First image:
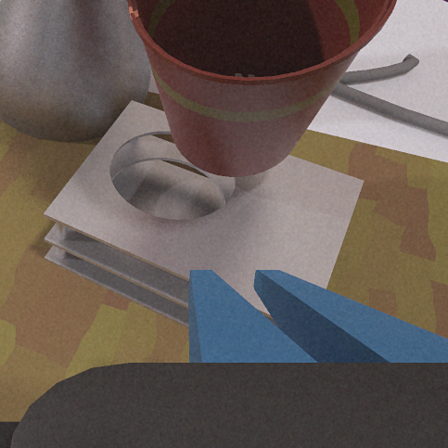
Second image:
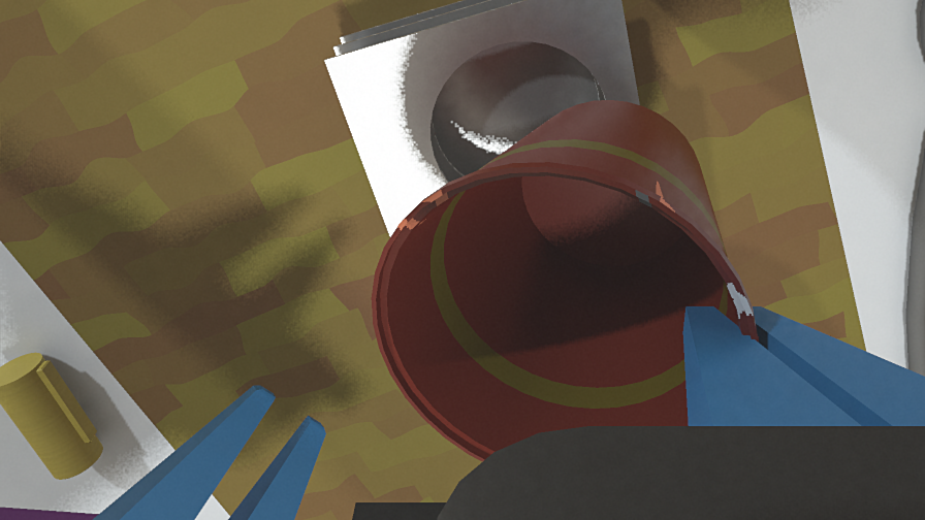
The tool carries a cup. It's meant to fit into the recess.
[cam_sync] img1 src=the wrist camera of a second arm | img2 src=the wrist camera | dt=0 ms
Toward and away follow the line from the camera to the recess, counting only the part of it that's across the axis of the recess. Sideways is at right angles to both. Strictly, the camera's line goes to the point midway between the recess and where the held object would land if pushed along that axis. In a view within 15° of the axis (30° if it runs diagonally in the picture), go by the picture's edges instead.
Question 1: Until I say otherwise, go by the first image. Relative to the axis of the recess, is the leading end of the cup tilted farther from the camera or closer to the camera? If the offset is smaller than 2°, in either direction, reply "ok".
farther

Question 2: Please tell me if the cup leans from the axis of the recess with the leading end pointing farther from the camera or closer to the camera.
farther

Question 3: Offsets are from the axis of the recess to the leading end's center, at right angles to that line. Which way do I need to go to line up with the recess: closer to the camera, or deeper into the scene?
Closer to the camera.

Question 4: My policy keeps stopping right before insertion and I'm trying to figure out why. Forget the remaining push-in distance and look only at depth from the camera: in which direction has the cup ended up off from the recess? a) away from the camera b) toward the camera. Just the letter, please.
a

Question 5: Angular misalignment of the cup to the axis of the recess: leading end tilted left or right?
right

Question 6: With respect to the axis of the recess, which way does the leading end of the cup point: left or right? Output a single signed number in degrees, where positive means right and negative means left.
6
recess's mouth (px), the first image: (171, 172)
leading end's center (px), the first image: (234, 123)
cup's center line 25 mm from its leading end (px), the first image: (240, 83)
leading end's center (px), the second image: (607, 188)
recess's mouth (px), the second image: (519, 132)
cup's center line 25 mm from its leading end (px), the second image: (592, 230)
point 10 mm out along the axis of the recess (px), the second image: (522, 144)
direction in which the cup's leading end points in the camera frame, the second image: [0.31, -0.49, 0.82]
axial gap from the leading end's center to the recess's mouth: 19 mm
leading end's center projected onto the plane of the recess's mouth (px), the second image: (595, 163)
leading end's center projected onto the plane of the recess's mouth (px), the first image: (223, 157)

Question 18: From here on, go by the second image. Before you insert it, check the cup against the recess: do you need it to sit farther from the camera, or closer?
Closer

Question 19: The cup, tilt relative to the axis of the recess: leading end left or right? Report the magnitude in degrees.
18° right
